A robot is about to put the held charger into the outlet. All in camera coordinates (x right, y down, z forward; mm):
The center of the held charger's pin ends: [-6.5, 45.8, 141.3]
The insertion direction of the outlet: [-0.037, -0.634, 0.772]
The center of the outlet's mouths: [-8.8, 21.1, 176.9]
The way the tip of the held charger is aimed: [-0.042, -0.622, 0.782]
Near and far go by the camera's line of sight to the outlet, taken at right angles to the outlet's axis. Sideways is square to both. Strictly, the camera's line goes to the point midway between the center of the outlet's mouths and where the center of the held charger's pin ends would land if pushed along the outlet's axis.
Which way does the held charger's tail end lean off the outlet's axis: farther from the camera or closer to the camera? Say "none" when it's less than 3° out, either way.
none
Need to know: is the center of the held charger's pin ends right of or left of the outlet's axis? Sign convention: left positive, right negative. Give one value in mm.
-1
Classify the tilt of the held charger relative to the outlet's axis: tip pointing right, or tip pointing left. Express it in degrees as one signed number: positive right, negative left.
0
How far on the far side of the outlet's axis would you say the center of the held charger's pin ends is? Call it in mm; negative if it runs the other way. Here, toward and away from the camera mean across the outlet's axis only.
-4
